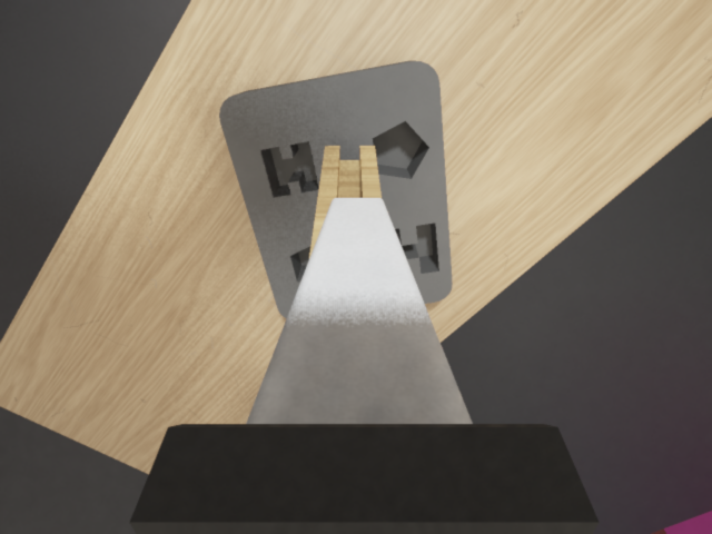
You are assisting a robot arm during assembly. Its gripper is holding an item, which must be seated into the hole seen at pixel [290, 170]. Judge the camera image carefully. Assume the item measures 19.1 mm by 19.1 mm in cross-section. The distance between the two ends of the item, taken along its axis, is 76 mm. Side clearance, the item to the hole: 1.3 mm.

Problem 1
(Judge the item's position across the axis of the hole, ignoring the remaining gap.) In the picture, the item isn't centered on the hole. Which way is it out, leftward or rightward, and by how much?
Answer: Rightward, 27 mm
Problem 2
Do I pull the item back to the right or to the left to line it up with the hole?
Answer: left
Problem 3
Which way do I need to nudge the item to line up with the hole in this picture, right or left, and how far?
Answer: Left, 27 mm
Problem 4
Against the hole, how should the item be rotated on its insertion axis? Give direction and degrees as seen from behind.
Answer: Anticlockwise 9.4°
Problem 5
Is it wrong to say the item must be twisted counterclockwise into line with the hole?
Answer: No
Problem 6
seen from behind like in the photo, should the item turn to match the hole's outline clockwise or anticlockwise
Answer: anticlockwise
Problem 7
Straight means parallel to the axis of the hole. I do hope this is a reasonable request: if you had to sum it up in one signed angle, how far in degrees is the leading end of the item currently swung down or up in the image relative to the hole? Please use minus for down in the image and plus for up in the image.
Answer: +9.3°
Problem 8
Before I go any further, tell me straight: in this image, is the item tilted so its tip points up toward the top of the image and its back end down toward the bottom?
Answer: Yes
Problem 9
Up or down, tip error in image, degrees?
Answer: Up 9.3°
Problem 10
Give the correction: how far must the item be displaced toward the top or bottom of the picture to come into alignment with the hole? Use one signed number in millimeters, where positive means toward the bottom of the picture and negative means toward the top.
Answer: +6 mm
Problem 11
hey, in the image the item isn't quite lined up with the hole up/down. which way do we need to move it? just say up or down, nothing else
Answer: down
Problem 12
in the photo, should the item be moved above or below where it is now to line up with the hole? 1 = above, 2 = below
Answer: 2
